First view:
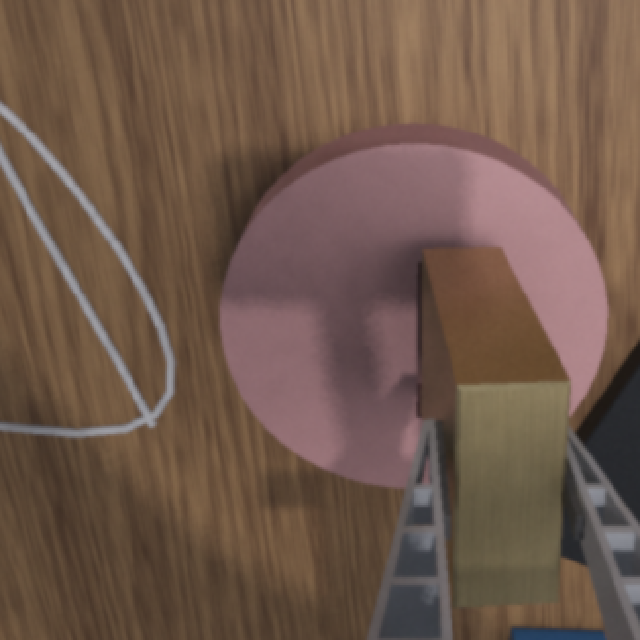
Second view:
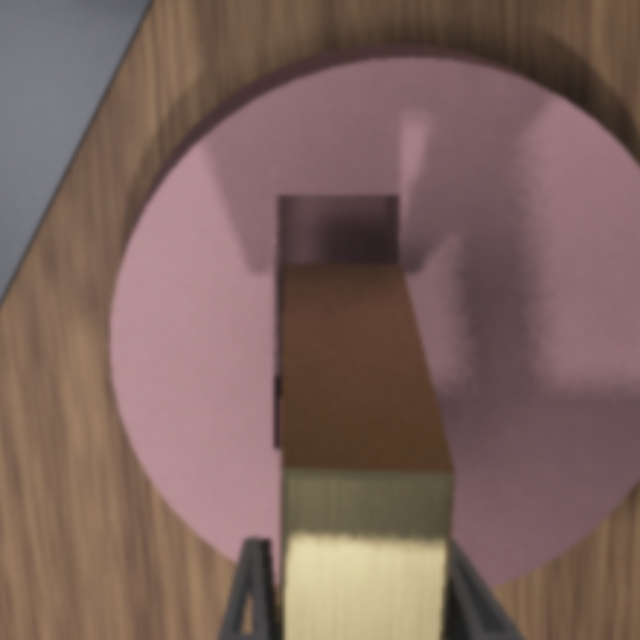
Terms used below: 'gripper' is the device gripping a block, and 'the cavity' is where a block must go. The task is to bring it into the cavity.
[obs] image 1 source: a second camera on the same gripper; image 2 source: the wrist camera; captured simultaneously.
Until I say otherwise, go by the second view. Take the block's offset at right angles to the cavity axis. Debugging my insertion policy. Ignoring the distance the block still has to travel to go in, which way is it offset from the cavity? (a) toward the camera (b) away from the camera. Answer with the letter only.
b

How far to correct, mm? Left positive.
-2.6 mm

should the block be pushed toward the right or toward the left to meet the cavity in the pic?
toward the right

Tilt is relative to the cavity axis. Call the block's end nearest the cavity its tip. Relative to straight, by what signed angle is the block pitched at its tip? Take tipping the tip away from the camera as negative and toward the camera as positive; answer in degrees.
+2°

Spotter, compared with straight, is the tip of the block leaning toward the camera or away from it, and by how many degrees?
Toward the camera, 2°

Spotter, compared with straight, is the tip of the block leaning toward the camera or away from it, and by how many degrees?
Toward the camera, 2°

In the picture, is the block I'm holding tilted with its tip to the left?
No

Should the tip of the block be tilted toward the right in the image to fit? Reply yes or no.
no

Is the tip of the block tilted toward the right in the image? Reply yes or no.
yes
